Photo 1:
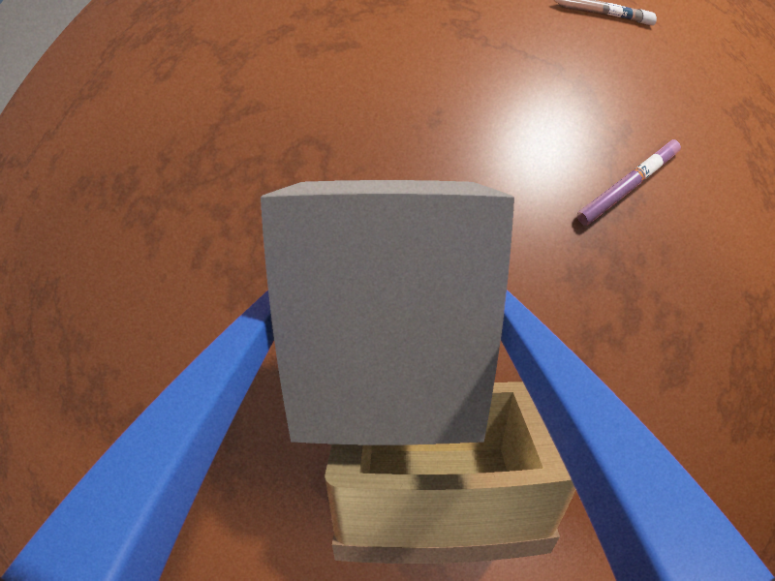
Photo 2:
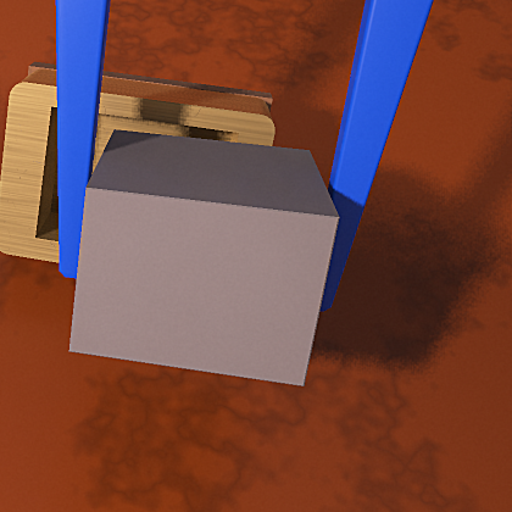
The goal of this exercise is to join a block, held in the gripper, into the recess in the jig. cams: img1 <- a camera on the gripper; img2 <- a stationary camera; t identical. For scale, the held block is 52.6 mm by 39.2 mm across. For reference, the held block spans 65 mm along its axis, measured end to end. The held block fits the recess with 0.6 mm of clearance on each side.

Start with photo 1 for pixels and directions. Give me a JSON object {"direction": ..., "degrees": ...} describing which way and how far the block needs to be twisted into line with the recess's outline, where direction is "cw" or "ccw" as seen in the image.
{"direction": "cw", "degrees": 2.0}
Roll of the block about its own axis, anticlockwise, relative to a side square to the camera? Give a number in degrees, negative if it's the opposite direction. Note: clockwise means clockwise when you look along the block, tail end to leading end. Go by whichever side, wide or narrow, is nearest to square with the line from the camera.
0.0
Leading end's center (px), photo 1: x=387, y=403
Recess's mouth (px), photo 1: x=448, y=429
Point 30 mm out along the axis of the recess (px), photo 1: x=456, y=349
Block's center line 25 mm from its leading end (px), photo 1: x=387, y=331
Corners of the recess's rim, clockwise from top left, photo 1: x=369, y=392, x=513, y=392, x=543, y=468, x=359, y=473
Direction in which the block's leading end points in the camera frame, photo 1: [0.00, 0.94, 0.34]
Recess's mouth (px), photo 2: x=132, y=187
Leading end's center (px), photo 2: x=199, y=208
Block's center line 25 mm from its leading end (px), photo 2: x=198, y=234
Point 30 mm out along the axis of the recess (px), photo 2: x=124, y=215
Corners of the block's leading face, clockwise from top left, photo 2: x=114, y=129, x=309, y=149, x=283, y=285, x=99, y=261
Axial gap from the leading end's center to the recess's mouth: 10 mm
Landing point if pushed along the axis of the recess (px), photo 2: x=200, y=198
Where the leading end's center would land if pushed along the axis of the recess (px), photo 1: x=387, y=428
